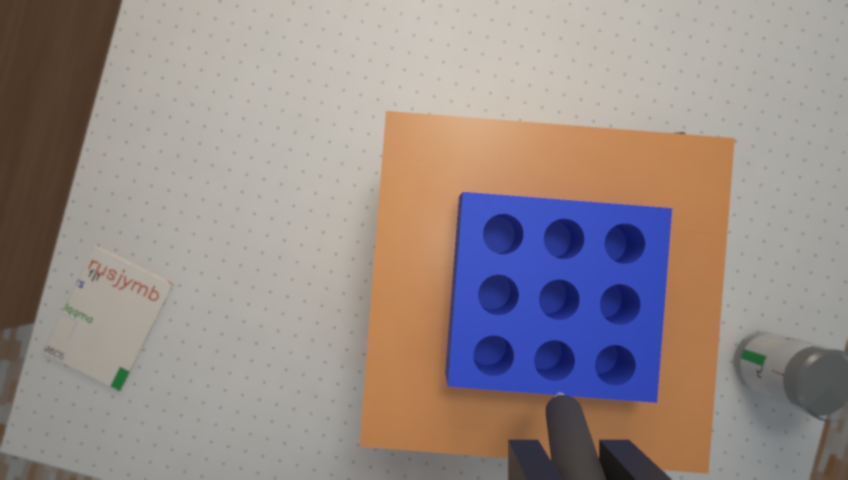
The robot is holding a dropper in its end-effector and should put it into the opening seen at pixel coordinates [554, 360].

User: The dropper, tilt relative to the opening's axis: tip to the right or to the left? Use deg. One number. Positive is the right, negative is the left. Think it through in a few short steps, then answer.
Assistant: Tip at (559, 395)
50 mm back along its center line: (571, 446)
If it were straight, that would be at (607, 446)
The difference has a component of 34.8 px to the left
At about 3.41 px/mm, that's 34.8 / 3.41 = 10.2 mm
Its tail end leans asin(10.2 / 50) = 12° that way, so its tip points to the right
So: 12
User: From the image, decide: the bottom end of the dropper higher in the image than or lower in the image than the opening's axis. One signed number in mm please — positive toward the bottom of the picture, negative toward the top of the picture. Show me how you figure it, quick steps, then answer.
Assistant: Tip at (559, 395), opening at (554, 360)
Gap along the axis ≈ 14.6 mm
Pushed straight in, it lands at (550, 384)
Its miss has a component of 24.1 px toward the bottom of the picture
Scale that way ≈ 2.39 px/mm
Offset = 24.1 / 2.39 = 10.1 mm
So: 10.1
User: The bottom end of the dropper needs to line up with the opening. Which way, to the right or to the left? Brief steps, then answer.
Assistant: Tip at (559, 395), opening at (554, 360)
Gap along the axis ≈ 14.6 mm
Pushed straight in, it lands at (550, 384)
Its miss has a component of 4.5 px to the left
Scale that way ≈ 2.39 px/mm
Offset = 4.5 / 2.39 = 1.9 mm
So: Right
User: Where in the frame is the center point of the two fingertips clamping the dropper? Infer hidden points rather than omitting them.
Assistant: (568, 463)
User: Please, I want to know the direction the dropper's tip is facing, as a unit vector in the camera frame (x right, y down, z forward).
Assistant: [0.20, -0.01, 0.98]
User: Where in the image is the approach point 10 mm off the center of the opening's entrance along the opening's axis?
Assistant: (561, 366)
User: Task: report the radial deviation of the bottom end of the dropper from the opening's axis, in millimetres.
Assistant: 10.2
